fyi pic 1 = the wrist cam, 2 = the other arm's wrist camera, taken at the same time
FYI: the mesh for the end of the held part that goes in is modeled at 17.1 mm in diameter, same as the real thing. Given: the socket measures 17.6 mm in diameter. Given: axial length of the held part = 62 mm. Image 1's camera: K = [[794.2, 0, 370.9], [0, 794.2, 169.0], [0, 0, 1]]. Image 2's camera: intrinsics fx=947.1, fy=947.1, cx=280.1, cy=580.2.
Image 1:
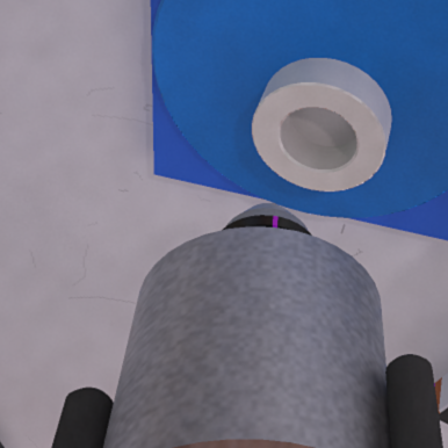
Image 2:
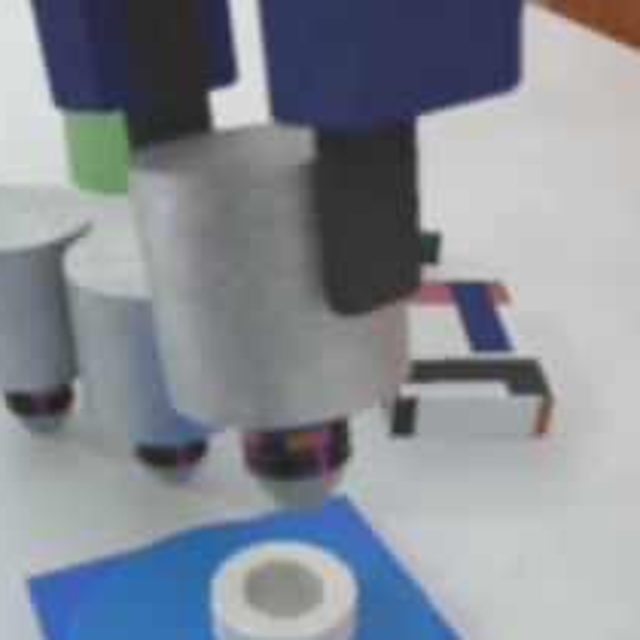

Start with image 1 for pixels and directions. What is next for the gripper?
Tilt the held part's back end 11° left and 4° away from the camera, pivoting on its leading end. Shift the held part 4.4 mm right and 2.1 mm towards the camera. Then guide it straight in.
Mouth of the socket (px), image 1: (318, 140)
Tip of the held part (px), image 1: (268, 221)
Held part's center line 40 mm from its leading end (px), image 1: (256, 390)
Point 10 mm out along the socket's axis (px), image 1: (308, 169)
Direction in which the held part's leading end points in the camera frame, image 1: [-0.05, -0.63, 0.78]
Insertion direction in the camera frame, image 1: [0.15, -0.63, 0.76]
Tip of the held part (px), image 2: (302, 499)
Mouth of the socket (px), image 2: (284, 587)
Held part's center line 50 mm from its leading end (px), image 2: (271, 225)
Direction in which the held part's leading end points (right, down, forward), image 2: [0.11, 0.83, 0.55]
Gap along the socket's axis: 26.3 mm
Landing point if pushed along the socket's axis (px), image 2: (299, 599)
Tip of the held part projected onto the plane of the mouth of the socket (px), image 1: (296, 141)
